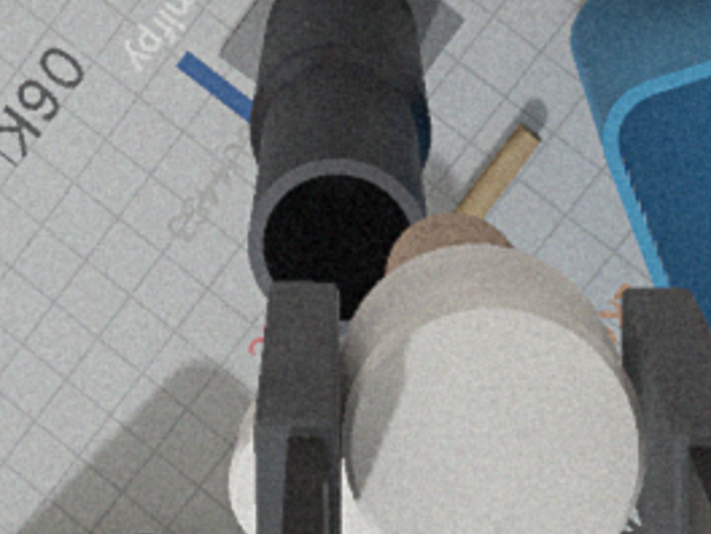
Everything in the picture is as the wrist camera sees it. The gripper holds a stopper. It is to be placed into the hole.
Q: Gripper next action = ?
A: Tilt the stopper's back end 4° to the far side, pivoting on its leading end. Shift the stopper 15.9 mm left and 8.9 mm to the far side. Then slide it straight in.
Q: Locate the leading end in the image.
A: [453, 279]
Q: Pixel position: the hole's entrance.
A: [338, 247]
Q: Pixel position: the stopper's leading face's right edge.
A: [522, 277]
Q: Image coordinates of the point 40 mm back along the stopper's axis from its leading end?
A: [491, 439]
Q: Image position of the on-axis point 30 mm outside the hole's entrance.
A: [337, 351]
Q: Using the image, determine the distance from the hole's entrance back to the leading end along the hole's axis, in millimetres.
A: 29.2 mm
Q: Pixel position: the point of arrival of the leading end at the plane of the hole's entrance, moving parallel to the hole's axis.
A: [439, 187]
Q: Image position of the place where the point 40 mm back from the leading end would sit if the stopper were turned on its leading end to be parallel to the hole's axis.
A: [481, 463]
